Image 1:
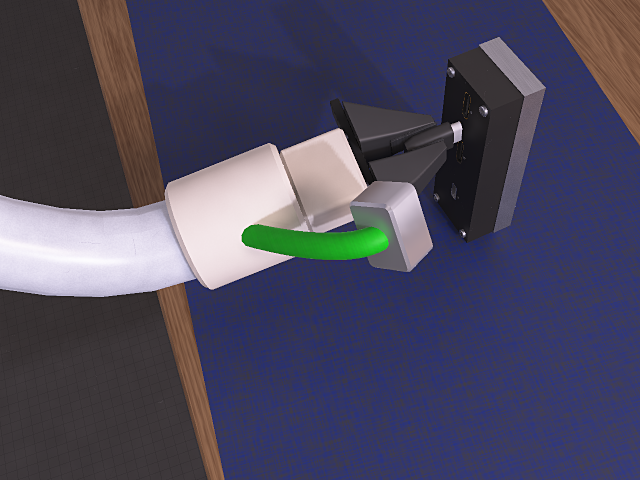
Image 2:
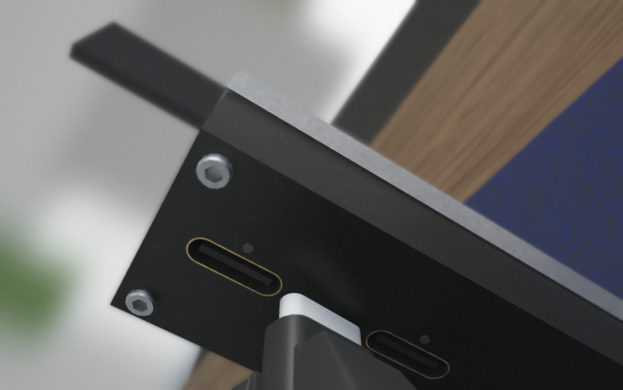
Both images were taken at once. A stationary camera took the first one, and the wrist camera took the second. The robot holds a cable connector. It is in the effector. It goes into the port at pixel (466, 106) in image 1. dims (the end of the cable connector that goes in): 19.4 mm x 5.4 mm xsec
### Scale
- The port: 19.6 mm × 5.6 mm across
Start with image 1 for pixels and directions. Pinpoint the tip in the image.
(460, 130)
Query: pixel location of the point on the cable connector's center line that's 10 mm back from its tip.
(444, 136)
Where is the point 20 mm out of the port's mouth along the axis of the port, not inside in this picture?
(436, 118)
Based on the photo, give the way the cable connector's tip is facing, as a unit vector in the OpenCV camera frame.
[0.93, -0.37, 0.00]
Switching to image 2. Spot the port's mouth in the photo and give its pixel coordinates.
(234, 267)
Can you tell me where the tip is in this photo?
(321, 316)
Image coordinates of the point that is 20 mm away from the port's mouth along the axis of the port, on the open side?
(209, 346)
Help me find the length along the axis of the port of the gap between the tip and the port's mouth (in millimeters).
2.8 mm
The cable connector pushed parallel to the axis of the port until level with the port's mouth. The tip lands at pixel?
(321, 306)
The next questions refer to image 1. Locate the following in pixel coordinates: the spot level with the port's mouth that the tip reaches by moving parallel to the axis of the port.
(464, 129)
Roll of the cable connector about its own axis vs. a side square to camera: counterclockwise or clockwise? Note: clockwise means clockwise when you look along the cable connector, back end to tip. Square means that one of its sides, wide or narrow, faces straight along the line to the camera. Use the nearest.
Counterclockwise
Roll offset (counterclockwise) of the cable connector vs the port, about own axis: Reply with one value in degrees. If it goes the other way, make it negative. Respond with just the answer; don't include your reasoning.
-11.7
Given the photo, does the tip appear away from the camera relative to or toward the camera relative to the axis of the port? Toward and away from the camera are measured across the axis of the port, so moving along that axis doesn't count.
Away
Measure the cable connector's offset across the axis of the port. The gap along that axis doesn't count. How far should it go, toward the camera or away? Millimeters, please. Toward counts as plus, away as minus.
+14.7 mm
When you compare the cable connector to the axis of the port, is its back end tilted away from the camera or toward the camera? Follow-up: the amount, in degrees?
Away, 11.9°
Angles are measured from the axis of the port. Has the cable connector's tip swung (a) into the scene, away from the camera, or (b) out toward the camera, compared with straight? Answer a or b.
b
